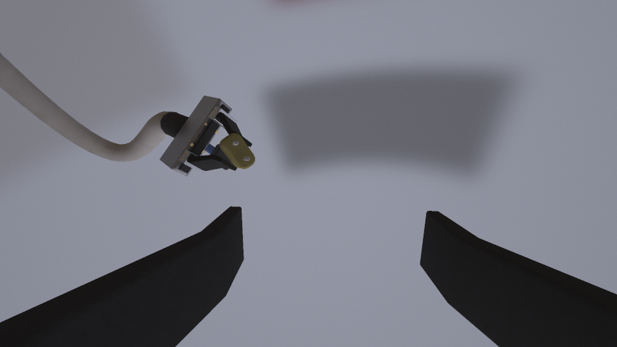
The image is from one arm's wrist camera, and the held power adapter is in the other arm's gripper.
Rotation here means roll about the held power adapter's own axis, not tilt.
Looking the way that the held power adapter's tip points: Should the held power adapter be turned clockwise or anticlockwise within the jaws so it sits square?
clockwise
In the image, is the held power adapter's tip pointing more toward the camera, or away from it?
toward
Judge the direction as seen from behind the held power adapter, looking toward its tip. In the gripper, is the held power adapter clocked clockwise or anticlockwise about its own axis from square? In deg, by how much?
23 deg anticlockwise
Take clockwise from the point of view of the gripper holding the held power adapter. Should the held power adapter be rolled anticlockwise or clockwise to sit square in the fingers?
clockwise
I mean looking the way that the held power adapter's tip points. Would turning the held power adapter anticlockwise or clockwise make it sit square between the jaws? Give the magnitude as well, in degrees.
23 deg clockwise
